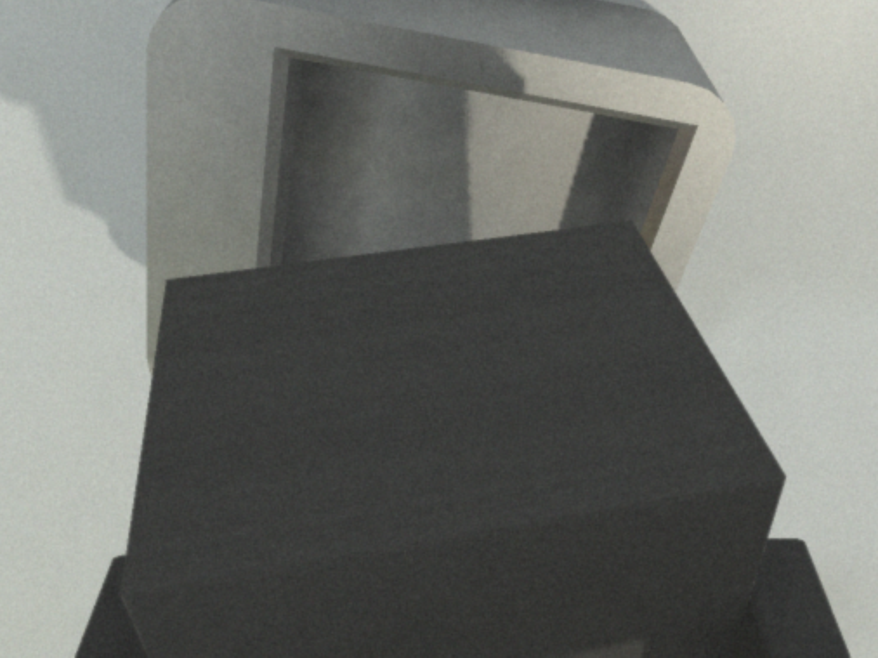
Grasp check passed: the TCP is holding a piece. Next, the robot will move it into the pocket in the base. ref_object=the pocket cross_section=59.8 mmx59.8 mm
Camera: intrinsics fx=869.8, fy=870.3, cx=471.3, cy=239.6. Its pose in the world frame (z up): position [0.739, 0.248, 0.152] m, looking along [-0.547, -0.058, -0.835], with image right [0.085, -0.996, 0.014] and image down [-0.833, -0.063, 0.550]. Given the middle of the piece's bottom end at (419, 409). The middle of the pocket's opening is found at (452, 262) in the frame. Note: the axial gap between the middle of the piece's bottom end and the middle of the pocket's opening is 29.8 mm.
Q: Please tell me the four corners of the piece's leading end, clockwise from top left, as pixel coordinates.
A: (166, 277), (631, 218), (599, 502), (248, 564)

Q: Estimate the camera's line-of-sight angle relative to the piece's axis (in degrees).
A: 47°

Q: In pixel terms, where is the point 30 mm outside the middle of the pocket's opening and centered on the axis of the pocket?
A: (450, 386)

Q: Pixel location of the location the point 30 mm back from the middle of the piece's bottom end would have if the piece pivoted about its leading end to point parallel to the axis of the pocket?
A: (410, 600)

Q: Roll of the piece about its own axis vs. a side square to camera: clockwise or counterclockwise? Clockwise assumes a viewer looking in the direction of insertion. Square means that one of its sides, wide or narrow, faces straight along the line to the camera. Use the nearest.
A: clockwise

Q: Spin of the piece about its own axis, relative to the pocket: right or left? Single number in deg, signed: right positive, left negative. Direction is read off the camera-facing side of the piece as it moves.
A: -13

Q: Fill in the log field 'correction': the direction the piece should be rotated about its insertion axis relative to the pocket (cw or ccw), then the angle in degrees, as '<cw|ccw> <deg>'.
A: cw 13

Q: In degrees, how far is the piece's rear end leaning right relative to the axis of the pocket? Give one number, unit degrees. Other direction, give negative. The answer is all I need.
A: 10

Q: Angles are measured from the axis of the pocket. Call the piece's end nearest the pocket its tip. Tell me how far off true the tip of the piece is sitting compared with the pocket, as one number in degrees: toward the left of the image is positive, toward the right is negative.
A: 10°

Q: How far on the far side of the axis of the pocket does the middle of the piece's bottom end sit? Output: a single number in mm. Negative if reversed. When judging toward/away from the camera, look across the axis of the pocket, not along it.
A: 5

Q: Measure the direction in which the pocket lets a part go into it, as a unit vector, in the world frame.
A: [0.00, 0.00, -1.00]

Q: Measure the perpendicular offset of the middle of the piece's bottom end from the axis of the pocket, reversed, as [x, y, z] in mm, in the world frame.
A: [4.8, -4.0, 0.0]

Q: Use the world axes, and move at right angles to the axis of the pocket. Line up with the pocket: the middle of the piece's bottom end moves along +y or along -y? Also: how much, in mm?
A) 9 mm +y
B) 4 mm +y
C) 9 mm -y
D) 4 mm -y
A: D

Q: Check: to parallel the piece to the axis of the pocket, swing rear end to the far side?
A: no

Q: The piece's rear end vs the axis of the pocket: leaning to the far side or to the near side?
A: far side
